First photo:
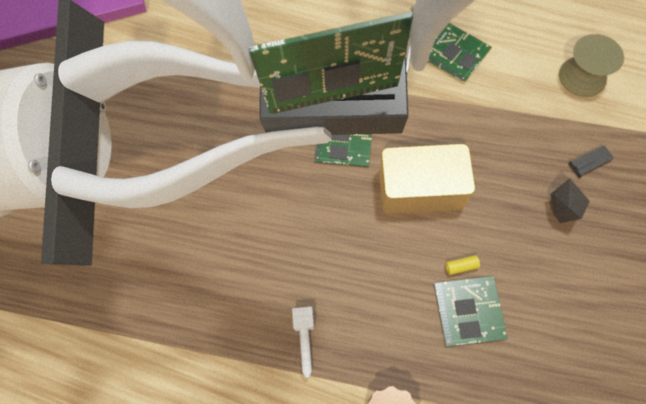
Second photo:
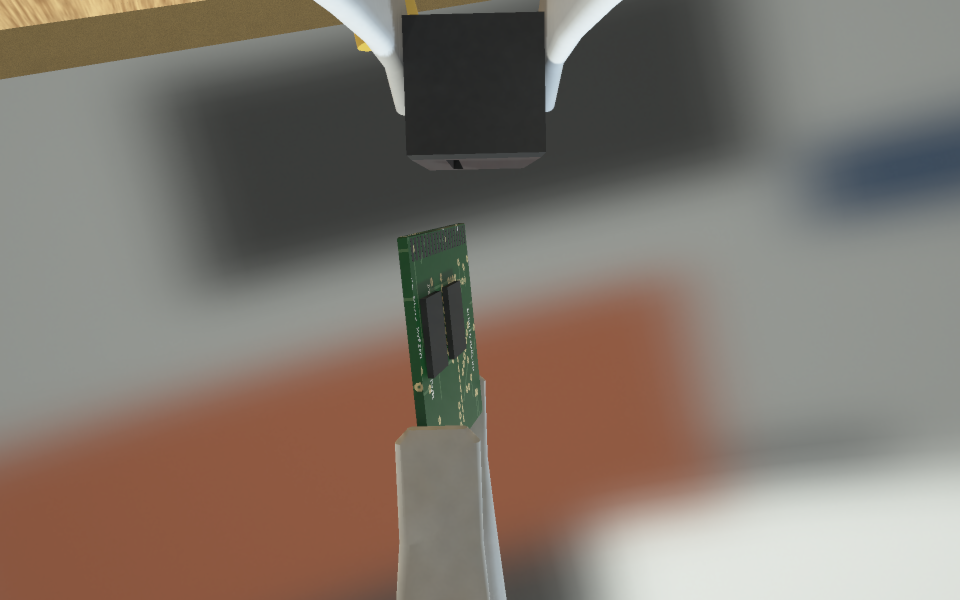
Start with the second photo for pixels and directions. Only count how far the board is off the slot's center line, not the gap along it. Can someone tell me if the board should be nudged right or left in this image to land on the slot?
It should be nudged right.
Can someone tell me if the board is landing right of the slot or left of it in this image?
It's landing left of it.
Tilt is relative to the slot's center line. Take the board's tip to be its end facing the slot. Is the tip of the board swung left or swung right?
It's swung left.
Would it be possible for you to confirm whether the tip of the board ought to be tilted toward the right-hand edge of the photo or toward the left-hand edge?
It ought to be tilted toward the right-hand edge.
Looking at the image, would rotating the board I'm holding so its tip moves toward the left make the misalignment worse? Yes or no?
Yes
